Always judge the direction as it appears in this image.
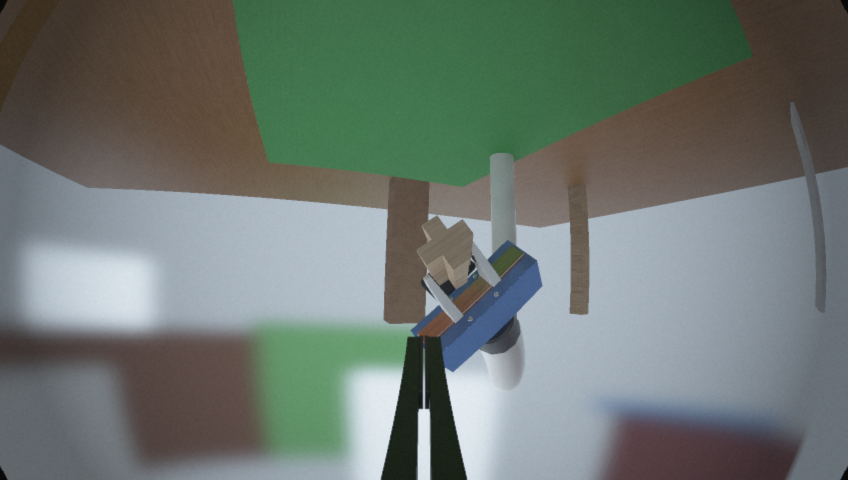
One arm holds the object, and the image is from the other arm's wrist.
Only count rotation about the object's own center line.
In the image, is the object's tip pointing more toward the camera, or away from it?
toward

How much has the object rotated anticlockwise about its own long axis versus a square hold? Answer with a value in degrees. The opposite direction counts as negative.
-9

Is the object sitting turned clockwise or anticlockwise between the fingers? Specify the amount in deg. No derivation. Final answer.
9° clockwise
